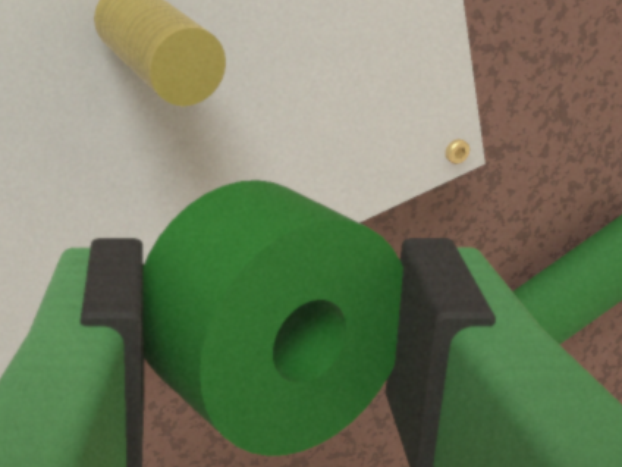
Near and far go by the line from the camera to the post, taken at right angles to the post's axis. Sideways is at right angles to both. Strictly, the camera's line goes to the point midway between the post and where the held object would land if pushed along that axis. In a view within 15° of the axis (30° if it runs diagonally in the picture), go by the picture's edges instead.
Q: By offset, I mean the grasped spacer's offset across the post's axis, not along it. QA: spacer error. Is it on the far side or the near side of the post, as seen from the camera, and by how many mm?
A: Far side, 24 mm

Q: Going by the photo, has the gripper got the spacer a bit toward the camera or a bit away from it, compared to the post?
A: A bit away from the camera, 24 mm.

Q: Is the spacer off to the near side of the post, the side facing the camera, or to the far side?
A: far

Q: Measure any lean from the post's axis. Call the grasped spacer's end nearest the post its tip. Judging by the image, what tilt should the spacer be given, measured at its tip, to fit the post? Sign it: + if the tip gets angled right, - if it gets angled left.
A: 10°

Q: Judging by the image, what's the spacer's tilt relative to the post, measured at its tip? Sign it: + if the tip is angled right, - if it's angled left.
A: -10°

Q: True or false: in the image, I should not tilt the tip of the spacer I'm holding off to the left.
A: True
